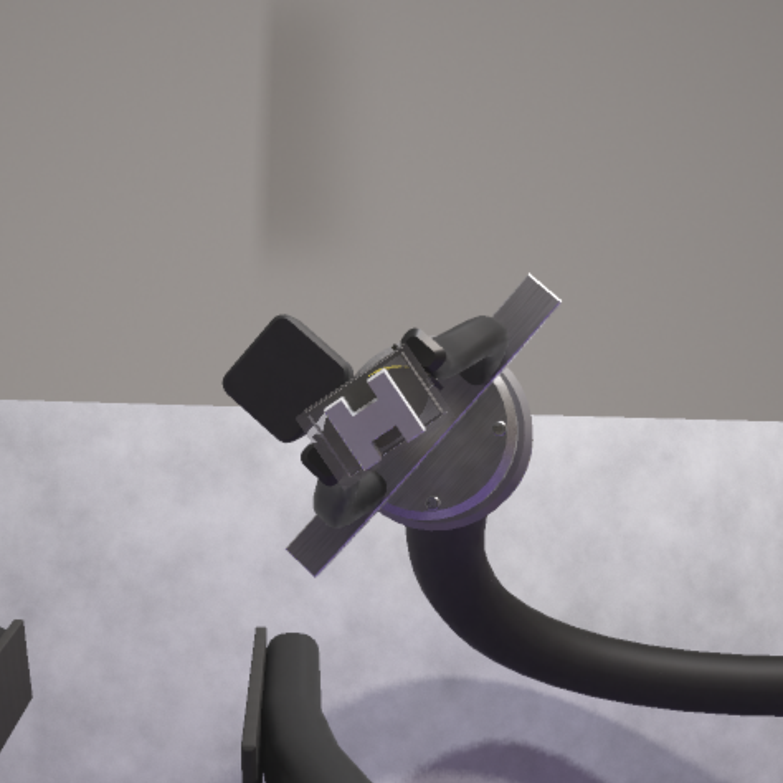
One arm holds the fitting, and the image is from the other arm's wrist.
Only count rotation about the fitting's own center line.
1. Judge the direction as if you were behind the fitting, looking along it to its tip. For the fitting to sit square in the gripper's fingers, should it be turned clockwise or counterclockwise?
Clockwise

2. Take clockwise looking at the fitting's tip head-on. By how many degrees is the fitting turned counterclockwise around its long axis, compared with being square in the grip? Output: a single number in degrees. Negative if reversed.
-15
